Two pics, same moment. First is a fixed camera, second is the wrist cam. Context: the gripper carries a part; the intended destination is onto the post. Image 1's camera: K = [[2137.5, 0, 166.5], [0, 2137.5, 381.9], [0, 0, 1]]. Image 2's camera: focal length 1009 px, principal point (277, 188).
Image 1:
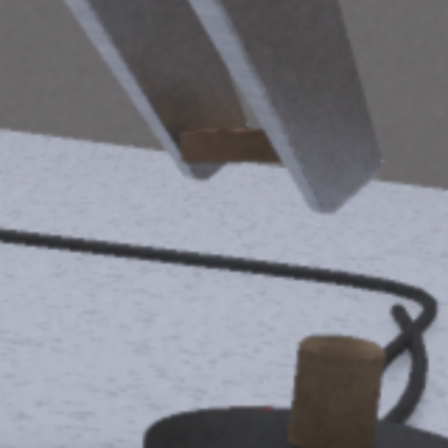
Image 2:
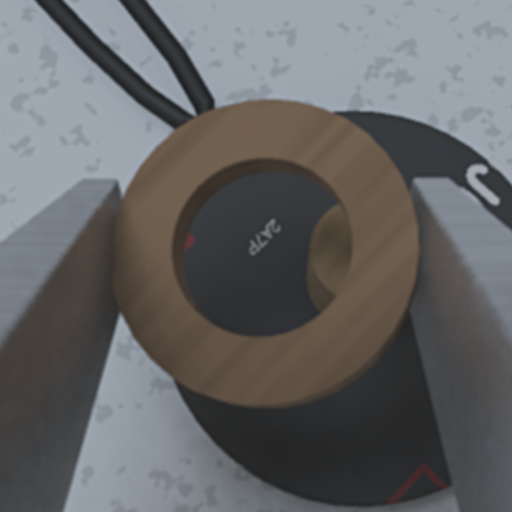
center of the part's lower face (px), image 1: (273, 159)
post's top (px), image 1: (342, 342)
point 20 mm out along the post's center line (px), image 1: (353, 247)
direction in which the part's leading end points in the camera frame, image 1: [0.03, 0.99, 0.13]
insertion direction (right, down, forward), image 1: [-0.10, 0.97, 0.22]
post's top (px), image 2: (365, 248)
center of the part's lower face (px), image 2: (269, 256)
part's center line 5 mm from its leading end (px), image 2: (262, 247)
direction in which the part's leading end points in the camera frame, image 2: [0.15, 0.27, 0.95]
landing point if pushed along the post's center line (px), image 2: (270, 313)
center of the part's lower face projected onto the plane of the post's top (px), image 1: (255, 328)
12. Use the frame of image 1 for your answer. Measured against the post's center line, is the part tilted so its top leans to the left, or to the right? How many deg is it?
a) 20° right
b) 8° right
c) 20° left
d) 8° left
d
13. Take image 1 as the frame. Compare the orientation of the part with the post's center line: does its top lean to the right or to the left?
left
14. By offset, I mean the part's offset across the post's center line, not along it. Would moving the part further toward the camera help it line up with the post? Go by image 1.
Yes
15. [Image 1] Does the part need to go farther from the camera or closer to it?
Closer to the camera, by 4.7 mm.
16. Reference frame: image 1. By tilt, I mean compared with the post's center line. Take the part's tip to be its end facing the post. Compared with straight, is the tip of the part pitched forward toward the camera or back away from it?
The tip is pitched forward toward the camera.
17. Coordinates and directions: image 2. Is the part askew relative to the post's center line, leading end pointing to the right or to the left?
right
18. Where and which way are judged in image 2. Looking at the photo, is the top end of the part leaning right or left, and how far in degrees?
Left, 9°
